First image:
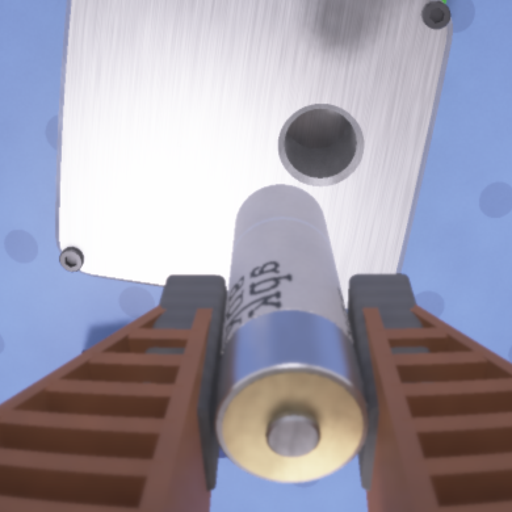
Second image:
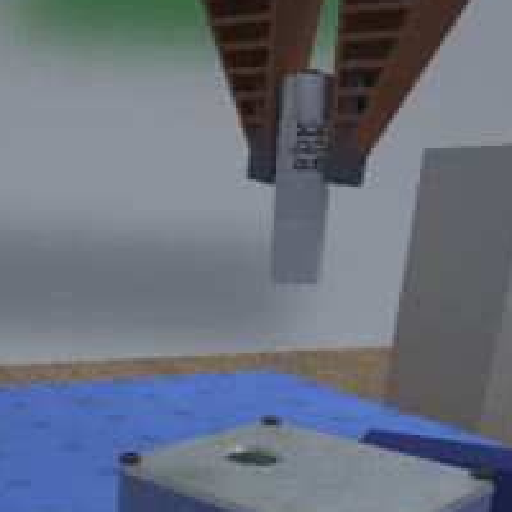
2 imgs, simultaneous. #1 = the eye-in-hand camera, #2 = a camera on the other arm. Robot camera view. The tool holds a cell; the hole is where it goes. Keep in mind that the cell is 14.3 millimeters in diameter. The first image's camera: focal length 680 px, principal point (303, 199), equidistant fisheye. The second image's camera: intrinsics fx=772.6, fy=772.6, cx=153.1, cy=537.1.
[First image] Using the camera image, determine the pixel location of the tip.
(280, 226)
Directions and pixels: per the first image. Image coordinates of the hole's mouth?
(321, 145)
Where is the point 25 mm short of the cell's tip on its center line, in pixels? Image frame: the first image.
(284, 301)
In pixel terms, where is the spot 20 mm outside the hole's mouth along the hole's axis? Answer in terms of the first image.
(325, 173)
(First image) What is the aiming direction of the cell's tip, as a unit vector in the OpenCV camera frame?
[-0.05, -0.34, 0.94]
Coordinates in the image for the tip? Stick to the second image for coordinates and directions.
(294, 282)
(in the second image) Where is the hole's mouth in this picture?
(252, 455)
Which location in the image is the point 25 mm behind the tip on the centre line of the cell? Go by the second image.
(302, 184)
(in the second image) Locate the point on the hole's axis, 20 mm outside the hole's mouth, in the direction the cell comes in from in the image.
(259, 392)
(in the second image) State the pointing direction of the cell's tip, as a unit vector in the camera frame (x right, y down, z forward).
[-0.01, 0.92, 0.39]
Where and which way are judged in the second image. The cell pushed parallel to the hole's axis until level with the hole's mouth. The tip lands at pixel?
(274, 463)
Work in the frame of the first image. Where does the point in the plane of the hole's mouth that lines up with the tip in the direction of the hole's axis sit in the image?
(282, 135)
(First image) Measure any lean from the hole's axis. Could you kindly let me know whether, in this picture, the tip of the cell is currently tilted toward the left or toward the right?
The tip is tilted toward the left.
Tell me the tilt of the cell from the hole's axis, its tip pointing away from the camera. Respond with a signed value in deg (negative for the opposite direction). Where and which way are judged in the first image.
1.1
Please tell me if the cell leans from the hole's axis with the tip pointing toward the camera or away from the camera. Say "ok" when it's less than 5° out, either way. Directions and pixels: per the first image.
ok
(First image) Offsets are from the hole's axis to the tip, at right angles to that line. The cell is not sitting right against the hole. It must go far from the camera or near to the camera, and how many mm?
Far from the camera, by 3.2 mm.
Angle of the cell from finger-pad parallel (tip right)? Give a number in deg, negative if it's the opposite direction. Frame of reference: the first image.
-1.8
